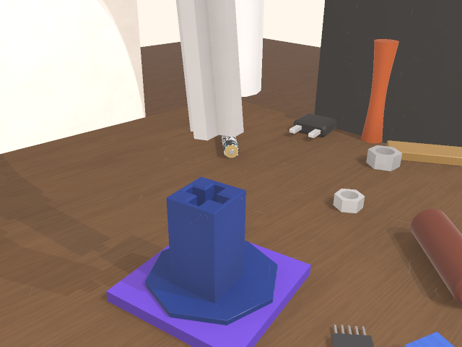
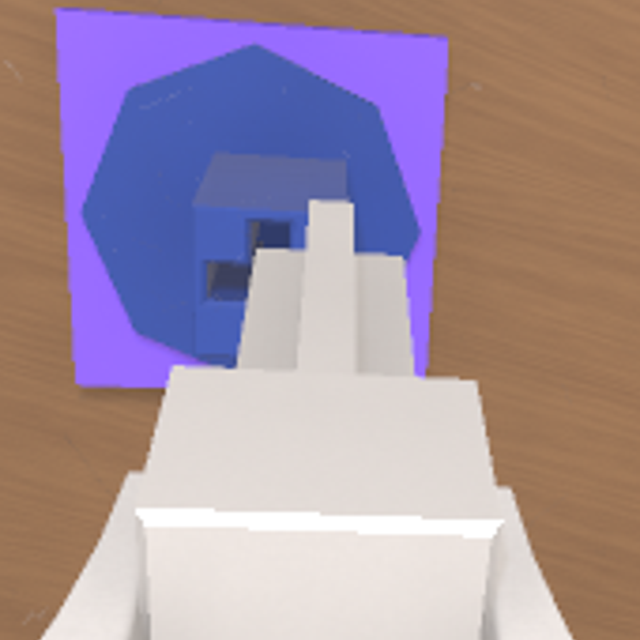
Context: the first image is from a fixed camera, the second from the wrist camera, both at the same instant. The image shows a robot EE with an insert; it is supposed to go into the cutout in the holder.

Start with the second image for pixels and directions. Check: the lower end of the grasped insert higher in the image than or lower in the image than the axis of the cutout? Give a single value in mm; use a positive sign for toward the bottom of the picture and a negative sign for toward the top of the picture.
-13

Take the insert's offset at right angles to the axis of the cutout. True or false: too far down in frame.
False

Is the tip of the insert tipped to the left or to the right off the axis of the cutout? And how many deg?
1° right

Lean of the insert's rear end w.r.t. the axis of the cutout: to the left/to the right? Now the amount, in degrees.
1° left

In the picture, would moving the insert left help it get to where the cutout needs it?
Yes

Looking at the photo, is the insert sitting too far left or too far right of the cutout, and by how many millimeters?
Too far right, 12 mm

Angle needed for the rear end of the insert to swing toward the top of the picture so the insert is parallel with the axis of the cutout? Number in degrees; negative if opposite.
6

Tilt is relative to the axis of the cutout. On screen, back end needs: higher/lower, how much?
Higher, 6°
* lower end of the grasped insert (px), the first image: (216, 131)
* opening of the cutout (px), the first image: (206, 193)
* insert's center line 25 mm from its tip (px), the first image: (211, 72)
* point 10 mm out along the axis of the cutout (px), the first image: (206, 175)
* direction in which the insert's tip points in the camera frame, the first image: [0.07, 0.93, 0.37]
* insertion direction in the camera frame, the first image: [-0.01, 0.90, 0.43]
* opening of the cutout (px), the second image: (269, 286)
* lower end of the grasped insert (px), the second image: (329, 272)
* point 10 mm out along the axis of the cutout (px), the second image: (266, 301)
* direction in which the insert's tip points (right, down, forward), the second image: [-0.07, -0.54, 0.84]
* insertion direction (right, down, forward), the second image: [-0.09, -0.45, 0.89]
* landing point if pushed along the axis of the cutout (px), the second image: (330, 217)
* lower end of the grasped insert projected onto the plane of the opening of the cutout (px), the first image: (217, 210)

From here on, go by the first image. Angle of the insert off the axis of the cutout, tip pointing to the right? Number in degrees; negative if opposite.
5
